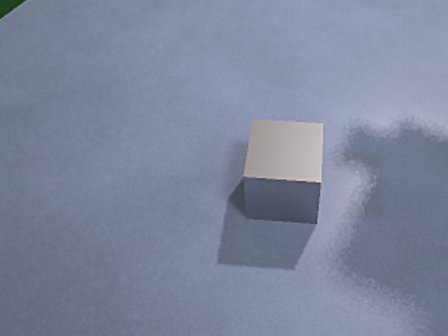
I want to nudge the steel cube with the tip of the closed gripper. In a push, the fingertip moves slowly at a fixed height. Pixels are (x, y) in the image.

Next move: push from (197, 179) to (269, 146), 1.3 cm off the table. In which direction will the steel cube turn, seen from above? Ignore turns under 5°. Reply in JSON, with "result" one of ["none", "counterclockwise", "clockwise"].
{"result": "clockwise"}
